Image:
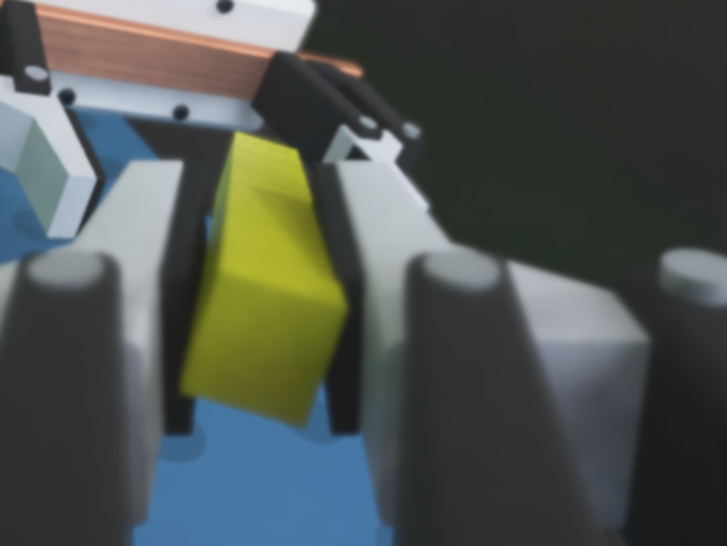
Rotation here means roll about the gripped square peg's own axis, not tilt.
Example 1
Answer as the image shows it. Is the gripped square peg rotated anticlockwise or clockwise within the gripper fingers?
Clockwise
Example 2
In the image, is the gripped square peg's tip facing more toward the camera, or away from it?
Away
